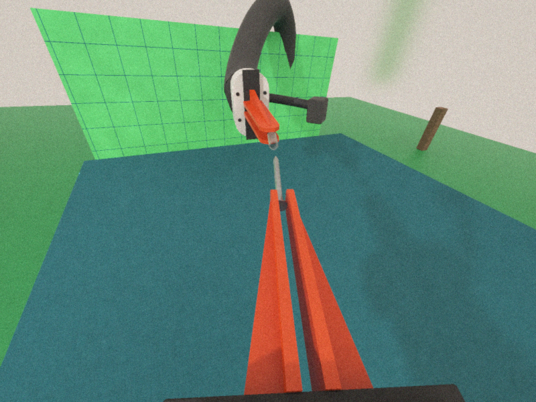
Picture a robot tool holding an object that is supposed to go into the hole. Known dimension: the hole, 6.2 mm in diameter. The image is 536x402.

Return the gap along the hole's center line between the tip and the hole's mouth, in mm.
16
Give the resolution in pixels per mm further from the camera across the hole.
1.0
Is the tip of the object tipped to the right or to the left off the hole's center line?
right
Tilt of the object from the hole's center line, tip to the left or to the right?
right
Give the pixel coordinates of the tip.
(275,156)
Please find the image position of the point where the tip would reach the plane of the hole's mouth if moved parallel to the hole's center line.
(274,148)
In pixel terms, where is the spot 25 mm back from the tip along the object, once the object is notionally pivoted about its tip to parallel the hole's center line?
(278,171)
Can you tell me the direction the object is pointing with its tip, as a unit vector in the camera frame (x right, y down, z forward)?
[-0.02, -0.68, 0.73]
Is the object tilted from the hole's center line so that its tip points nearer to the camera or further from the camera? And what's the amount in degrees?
1.3° nearer
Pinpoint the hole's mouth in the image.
(273,145)
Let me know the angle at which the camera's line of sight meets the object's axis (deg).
30.3
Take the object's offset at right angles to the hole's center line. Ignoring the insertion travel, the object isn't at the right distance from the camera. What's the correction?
Bring it closer to the camera.
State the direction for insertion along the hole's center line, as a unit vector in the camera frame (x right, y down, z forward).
[-0.06, -0.65, 0.75]
